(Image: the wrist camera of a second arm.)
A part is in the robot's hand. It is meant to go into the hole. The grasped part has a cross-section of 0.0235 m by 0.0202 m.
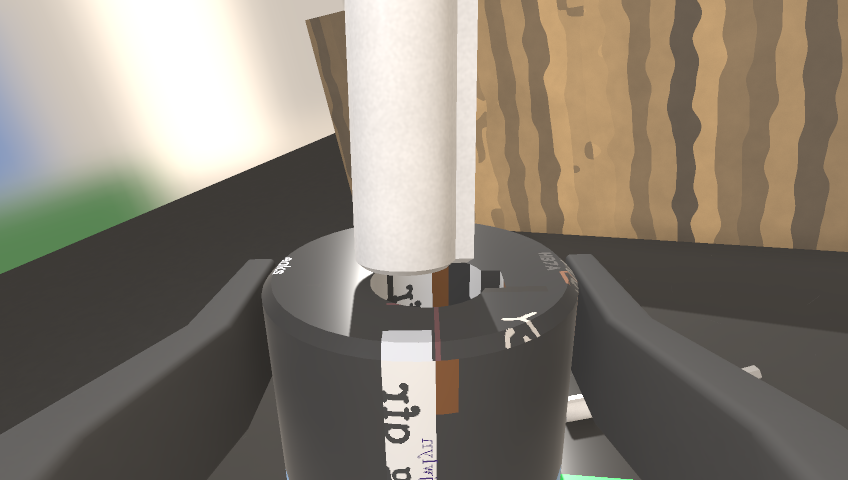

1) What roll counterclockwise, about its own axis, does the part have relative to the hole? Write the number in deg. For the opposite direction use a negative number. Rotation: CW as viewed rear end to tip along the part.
4
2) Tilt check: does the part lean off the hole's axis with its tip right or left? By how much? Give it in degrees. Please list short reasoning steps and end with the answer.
Tip at (405, 262)
30 mm back along its center line: (403, 108)
If it were straight, that would be at (401, 109)
The difference has a component of 1.8 px right
At about 5.44 px/mm, that's 1.8 / 5.44 = 0.3 mm
Its rear end leans asin(0.3 / 30) = 1° that way, so its tip points left
Final answer: left, 1°
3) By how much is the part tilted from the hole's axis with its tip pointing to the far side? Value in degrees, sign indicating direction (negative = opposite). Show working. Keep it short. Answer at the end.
If it were straight, the part would be seen about 67° from end-on
It's seen about 73° from end-on
Its rear end leans 73 - 67 = 6° to the far side, so its tip points to the near side
Final answer: -6
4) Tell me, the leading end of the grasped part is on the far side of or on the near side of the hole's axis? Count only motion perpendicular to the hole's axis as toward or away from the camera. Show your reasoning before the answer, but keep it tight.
Tip at (405, 262), hole at (428, 279)
Gap along the axis ≈ 2.7 mm
Pushed straight in, it lands at (406, 274)
Its miss has a component of 6.0 px to the far side
Scale that way ≈ 2.09 px/mm
Offset = 6.0 / 2.09 = 2.9 mm
Final answer: far side
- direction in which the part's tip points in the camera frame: [0.01, 0.97, 0.25]
